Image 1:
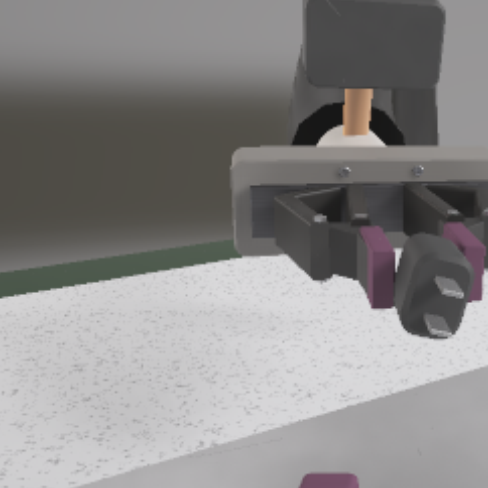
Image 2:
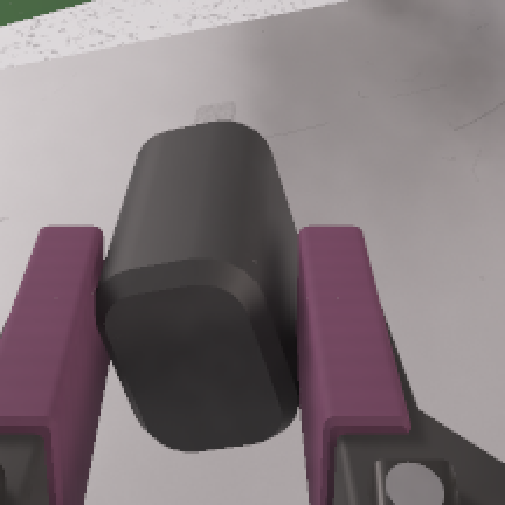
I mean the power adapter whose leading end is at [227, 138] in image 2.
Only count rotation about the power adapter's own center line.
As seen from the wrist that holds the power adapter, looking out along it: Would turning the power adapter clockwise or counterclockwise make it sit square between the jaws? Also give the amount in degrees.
clockwise, 16°

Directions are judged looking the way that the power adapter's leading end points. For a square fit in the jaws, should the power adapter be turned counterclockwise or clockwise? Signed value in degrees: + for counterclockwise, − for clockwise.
-16
